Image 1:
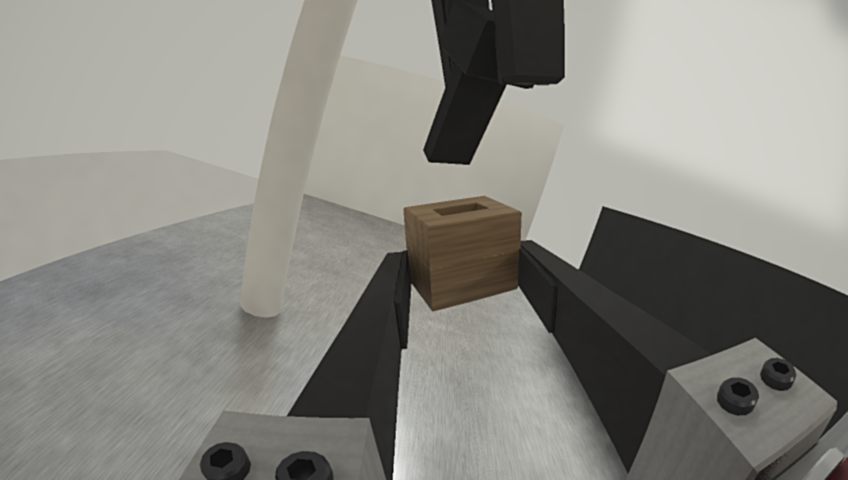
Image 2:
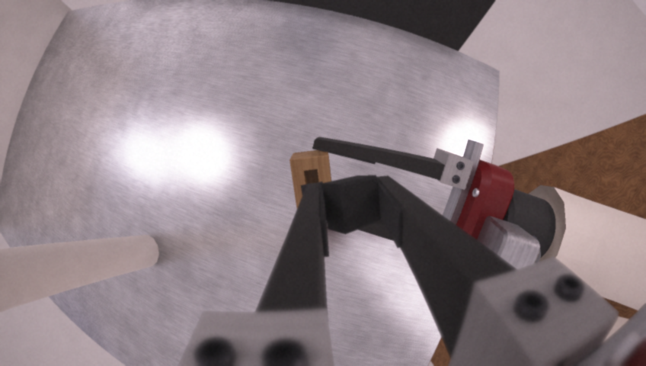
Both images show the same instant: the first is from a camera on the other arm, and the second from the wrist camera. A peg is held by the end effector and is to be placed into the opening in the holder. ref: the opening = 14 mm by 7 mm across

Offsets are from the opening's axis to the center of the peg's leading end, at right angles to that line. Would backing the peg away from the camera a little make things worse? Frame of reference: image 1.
Yes
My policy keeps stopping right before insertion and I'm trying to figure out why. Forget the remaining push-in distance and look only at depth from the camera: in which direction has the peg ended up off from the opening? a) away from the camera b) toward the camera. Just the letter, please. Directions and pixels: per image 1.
a
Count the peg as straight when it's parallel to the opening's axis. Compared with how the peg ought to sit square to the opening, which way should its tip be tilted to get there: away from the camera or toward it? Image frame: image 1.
Toward it
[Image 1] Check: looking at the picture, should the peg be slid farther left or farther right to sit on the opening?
Farther right
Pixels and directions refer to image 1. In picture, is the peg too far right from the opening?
No
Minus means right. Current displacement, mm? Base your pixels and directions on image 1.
3.5 mm
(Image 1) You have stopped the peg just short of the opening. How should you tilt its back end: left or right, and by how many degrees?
Left, 21°
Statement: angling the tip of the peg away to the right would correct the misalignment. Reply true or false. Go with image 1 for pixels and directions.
true
